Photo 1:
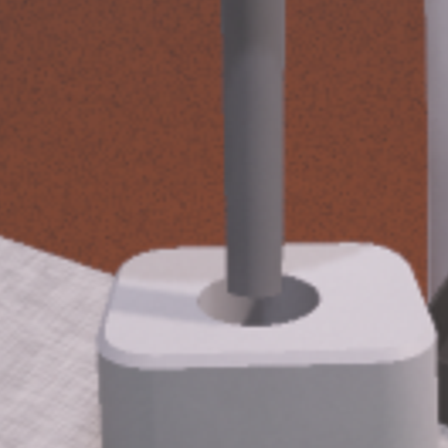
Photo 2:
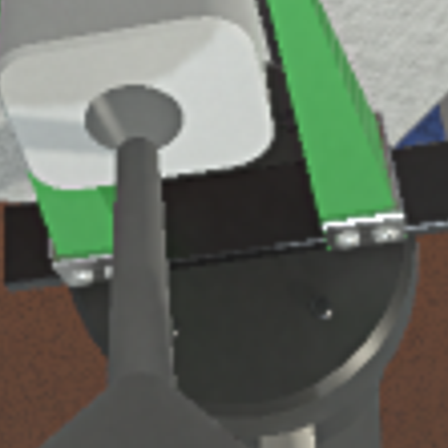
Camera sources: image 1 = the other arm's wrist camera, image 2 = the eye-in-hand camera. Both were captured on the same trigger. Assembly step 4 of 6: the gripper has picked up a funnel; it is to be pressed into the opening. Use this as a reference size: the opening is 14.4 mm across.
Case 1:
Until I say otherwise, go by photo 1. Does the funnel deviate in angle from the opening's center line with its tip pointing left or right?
Left

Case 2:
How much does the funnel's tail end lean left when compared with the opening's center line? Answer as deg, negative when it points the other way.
-2

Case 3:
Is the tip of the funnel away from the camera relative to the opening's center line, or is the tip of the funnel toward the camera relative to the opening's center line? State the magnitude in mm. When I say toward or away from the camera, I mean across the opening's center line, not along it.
Toward, 4 mm

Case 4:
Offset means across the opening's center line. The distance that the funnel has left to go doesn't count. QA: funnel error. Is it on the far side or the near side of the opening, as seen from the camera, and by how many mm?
Near side, 4 mm

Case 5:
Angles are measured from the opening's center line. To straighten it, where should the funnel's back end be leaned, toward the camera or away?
It should be leaned toward the camera.
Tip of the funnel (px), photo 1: [254, 290]
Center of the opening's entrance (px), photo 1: [258, 298]
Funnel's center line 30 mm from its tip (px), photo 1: [252, 23]
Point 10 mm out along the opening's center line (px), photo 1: [254, 214]
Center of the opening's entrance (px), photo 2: [133, 120]
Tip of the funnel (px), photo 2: [137, 155]
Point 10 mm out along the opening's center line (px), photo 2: [134, 176]
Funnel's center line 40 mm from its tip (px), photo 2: [141, 384]
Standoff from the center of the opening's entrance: 3 mm
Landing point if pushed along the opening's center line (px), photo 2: [137, 140]
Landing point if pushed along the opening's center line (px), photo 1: [255, 314]
